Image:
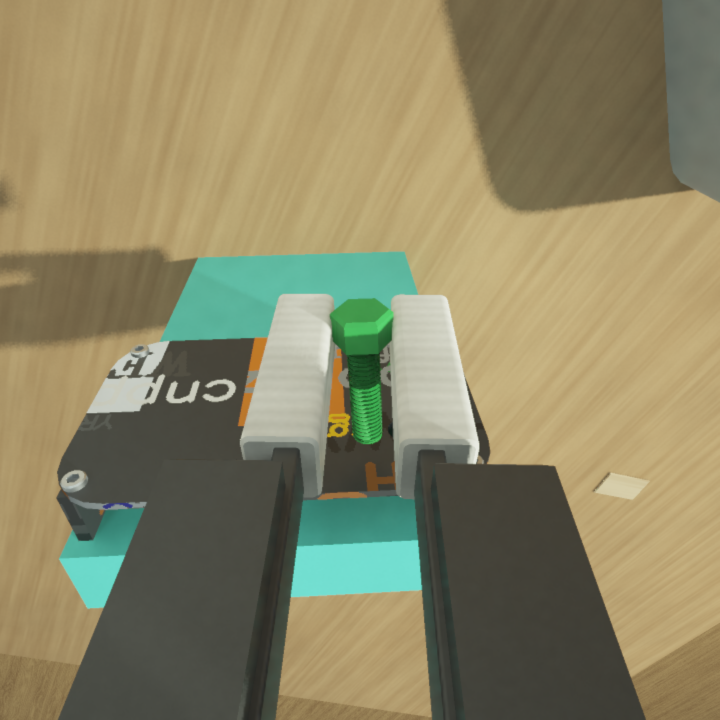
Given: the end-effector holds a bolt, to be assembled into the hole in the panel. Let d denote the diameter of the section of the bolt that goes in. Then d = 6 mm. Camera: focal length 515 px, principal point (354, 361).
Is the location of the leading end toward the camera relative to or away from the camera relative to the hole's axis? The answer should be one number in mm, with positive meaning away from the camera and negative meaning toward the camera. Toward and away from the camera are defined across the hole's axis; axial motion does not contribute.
-9.1

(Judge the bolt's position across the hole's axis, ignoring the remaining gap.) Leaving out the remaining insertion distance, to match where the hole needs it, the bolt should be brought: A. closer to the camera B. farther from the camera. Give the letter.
B

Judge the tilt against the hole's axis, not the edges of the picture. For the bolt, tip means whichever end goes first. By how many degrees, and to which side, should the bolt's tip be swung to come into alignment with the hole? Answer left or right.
3 degrees, left

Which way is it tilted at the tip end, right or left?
right
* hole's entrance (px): (403, 429)
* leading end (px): (367, 434)
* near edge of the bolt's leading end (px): (366, 444)
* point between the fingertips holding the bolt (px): (362, 321)
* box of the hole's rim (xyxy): [387, 419, 419, 441]
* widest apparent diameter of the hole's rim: 32 px
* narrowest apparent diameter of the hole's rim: 22 px
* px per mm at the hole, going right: 4.6
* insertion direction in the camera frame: [0.01, 0.81, 0.58]
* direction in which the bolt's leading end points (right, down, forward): [0.05, 0.82, 0.57]
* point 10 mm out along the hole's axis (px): (406, 394)
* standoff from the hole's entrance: 6.7 mm
